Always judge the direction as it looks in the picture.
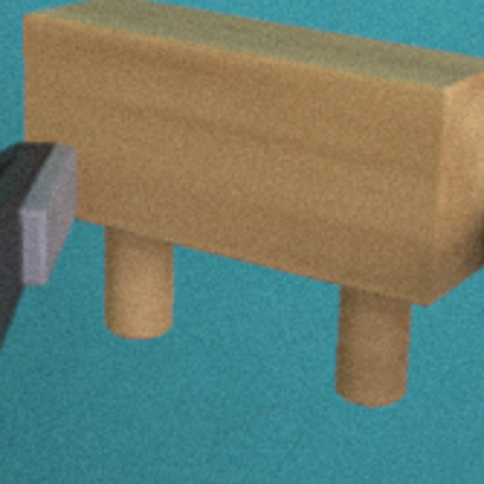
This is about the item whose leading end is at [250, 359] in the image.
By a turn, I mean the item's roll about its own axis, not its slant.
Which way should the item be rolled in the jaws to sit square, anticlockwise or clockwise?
anticlockwise
